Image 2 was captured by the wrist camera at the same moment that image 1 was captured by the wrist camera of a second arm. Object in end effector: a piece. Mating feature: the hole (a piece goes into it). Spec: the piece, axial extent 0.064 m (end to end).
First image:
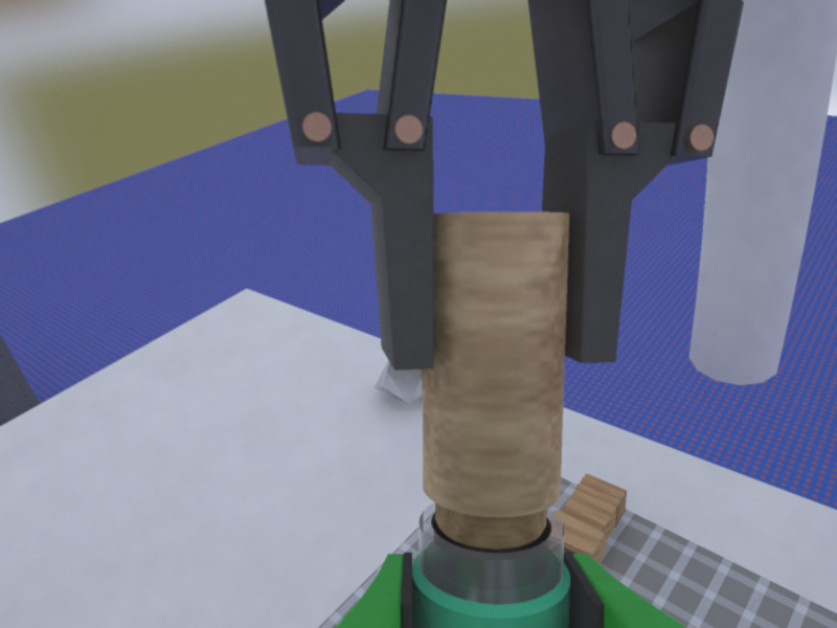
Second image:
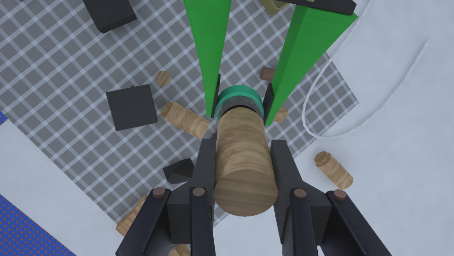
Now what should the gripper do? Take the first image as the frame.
It's lined up and straight, so push it straight in.
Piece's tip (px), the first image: [490, 522]
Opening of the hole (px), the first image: [490, 522]
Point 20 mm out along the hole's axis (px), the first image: [492, 429]
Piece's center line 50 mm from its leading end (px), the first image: [493, 283]
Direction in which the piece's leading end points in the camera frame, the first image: [0.00, 0.99, 0.13]
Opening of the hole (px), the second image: [239, 122]
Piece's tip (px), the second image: [240, 122]
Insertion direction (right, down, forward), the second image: [0.00, -0.52, 0.86]
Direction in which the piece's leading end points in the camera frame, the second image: [0.00, -0.52, 0.86]
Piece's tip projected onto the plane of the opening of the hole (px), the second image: [240, 122]
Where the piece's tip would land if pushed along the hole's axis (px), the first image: [490, 523]
